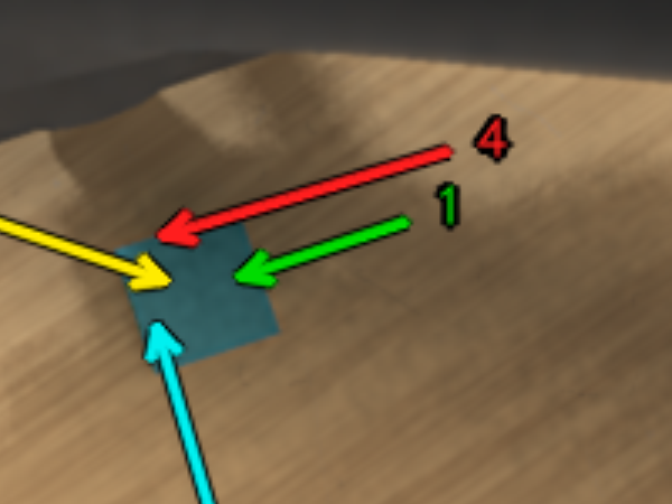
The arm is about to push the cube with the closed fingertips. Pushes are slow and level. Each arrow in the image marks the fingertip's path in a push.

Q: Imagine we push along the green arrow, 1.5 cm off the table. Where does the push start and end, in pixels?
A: From [404, 222] to [241, 276]

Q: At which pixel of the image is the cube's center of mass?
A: [194, 292]

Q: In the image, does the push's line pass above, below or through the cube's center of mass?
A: Through it

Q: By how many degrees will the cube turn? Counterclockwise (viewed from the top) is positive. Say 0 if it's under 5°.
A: 0
